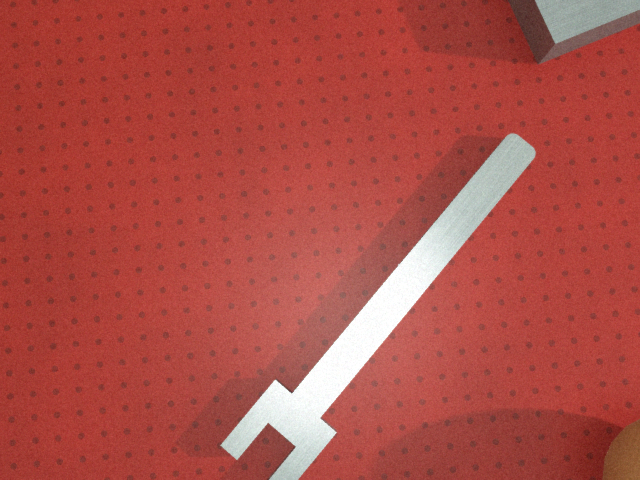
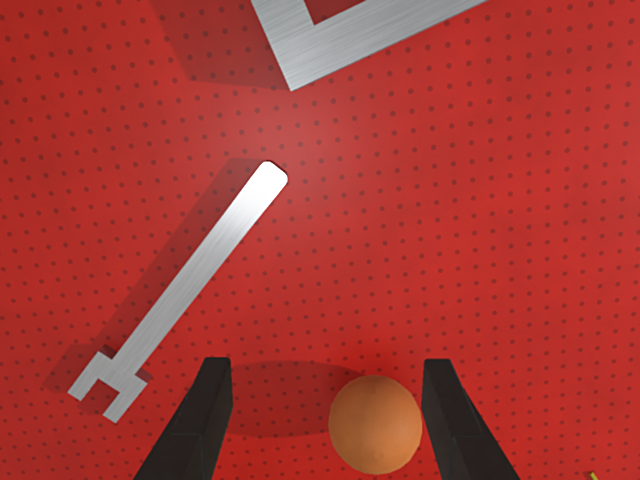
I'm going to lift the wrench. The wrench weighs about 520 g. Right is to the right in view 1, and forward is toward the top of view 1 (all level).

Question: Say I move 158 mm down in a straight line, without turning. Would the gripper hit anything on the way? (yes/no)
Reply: no
